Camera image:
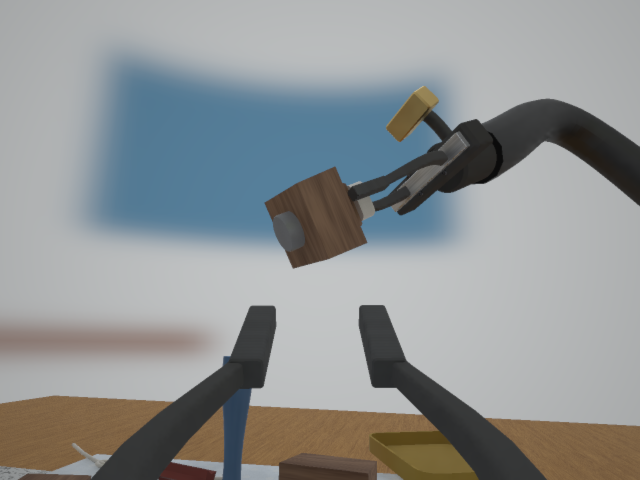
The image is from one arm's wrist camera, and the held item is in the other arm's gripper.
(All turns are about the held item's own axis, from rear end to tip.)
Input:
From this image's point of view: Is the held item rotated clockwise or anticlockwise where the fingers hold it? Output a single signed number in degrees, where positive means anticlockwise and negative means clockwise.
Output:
-17
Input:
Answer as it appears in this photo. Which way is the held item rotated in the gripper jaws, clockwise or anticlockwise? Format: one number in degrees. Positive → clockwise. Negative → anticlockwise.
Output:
17
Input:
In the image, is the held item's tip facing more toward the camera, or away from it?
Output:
toward
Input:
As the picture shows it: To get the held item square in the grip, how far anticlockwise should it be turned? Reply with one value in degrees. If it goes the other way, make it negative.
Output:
17
